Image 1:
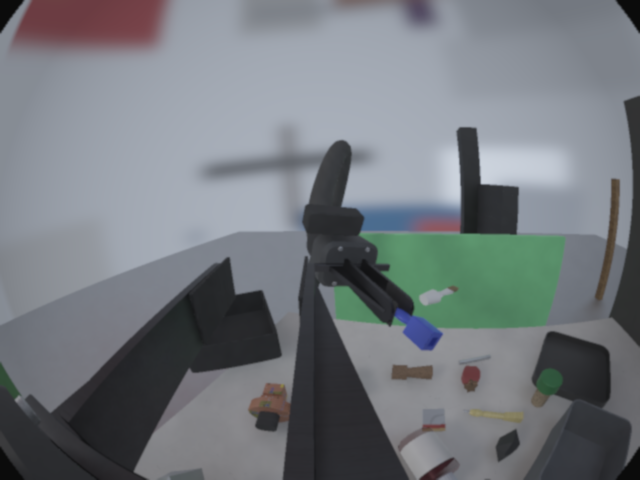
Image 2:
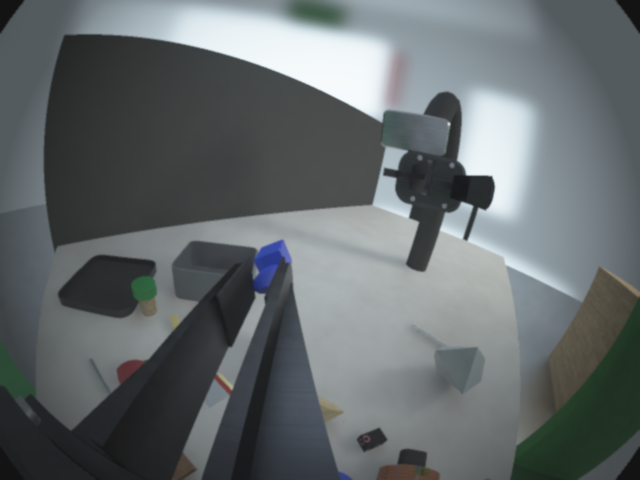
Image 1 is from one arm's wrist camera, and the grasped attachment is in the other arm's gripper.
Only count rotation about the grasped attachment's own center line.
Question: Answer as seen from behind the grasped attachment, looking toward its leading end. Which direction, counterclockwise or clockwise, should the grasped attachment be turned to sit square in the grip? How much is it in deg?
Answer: clockwise, 19 deg

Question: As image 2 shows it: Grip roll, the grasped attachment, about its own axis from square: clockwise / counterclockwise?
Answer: counterclockwise

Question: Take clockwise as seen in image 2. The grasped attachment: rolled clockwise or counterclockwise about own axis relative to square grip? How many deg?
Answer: counterclockwise, 19 deg

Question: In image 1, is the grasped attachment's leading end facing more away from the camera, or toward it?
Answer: toward
